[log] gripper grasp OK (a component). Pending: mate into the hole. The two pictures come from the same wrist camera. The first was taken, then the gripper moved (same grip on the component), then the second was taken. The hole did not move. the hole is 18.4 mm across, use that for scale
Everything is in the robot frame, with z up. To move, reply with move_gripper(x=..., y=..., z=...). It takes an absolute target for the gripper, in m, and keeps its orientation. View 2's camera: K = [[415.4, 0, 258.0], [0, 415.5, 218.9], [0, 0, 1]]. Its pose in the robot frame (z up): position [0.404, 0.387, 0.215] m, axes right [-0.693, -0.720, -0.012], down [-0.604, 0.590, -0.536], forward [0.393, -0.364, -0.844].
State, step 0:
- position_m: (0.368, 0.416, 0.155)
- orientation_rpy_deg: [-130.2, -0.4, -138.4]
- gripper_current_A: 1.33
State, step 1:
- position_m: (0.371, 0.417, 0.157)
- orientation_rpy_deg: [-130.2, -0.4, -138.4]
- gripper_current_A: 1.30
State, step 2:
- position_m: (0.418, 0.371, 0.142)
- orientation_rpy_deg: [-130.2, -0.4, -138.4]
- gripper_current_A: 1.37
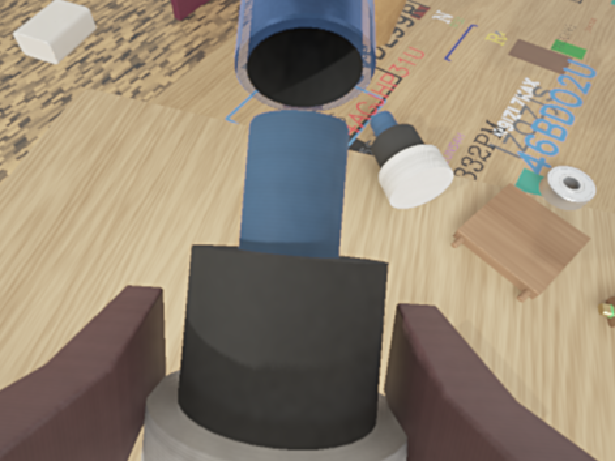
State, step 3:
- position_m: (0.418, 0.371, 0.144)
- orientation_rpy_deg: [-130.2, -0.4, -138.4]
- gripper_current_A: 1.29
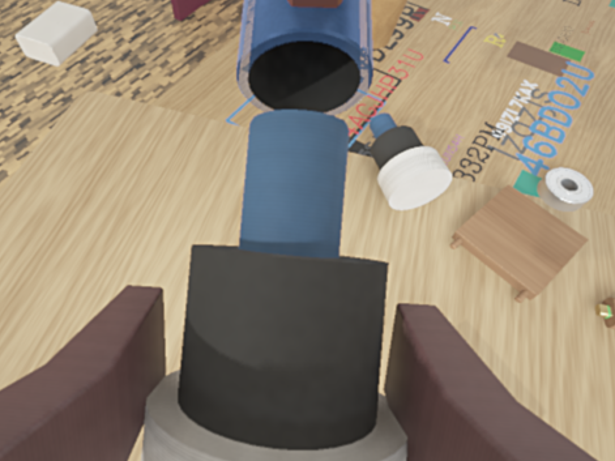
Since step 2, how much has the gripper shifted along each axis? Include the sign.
(0.000, 0.000, 0.002)
